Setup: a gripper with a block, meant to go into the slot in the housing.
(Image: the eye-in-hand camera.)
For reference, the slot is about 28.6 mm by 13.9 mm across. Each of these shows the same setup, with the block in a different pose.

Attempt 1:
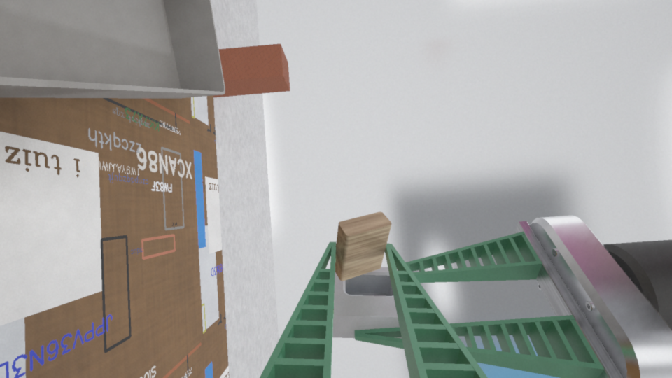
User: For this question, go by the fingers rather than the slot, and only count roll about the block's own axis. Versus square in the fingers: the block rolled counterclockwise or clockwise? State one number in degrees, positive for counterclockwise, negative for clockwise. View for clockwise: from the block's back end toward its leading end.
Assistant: 26
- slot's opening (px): (370, 283)

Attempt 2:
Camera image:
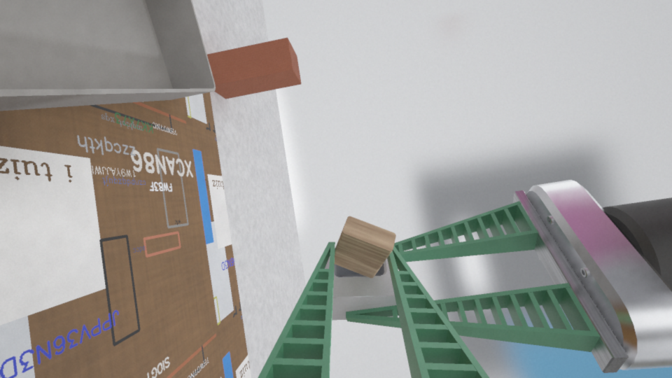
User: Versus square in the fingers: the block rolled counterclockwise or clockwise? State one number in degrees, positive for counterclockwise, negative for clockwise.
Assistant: -16
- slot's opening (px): (358, 264)

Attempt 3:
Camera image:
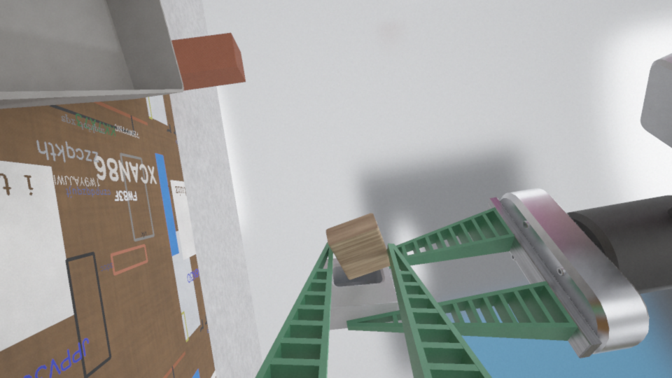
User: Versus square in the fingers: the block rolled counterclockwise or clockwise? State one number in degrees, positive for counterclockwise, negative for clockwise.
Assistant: 12
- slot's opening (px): (357, 273)

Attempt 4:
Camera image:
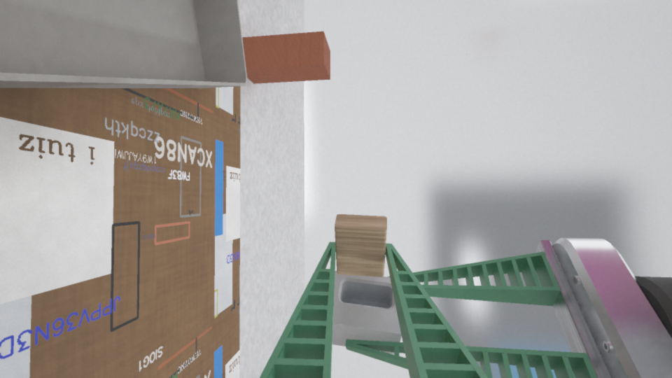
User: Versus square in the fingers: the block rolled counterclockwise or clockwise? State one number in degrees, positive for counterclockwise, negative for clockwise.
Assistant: -6
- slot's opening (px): (366, 292)

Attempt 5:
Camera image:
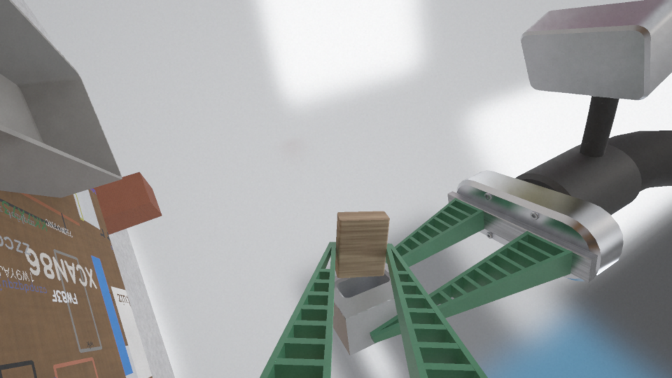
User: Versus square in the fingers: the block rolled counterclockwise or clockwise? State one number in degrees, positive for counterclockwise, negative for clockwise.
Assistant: 10
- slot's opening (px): (363, 280)
